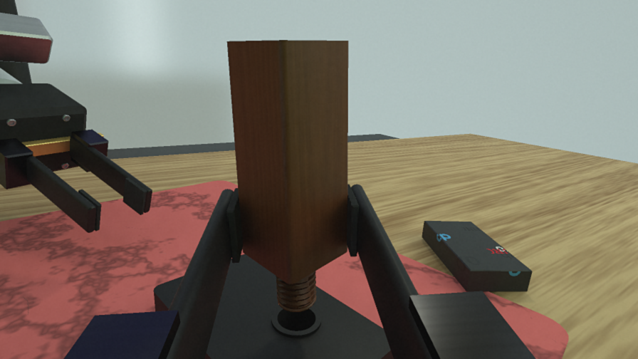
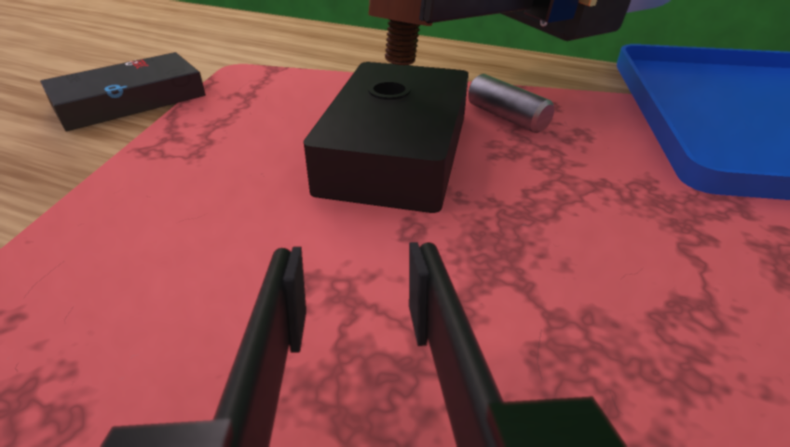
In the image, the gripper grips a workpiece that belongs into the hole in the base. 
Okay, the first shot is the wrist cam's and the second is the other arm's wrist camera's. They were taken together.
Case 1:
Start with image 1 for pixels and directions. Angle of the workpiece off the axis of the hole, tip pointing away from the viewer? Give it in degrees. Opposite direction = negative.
4.5
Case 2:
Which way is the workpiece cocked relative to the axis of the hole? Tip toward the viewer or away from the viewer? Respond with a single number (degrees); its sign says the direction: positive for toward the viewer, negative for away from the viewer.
-4.5
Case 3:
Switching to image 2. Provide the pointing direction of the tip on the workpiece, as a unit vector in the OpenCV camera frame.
[-0.11, 0.77, 0.63]
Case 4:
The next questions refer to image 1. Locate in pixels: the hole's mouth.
(296, 317)
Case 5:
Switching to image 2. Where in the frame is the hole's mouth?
(389, 88)
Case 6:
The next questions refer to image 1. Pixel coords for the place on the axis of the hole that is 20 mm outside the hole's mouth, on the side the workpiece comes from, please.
(298, 276)
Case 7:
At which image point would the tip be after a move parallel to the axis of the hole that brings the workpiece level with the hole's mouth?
(295, 327)
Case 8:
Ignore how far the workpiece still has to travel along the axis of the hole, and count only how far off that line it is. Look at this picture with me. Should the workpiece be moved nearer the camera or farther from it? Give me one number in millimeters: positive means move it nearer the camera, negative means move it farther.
-6.2 mm
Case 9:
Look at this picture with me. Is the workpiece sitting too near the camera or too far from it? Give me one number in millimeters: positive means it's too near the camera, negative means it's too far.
+6.2 mm
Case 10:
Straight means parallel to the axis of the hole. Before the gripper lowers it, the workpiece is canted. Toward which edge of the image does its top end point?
Left
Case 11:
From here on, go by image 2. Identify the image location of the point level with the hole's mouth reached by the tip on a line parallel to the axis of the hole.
(399, 85)
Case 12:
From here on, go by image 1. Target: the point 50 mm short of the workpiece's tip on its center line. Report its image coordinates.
(292, 183)
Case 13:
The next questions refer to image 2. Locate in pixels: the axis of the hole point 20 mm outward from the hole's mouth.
(389, 48)
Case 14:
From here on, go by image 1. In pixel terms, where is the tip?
(296, 299)
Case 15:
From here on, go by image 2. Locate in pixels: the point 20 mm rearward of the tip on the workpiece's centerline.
(404, 18)
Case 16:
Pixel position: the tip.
(399, 59)
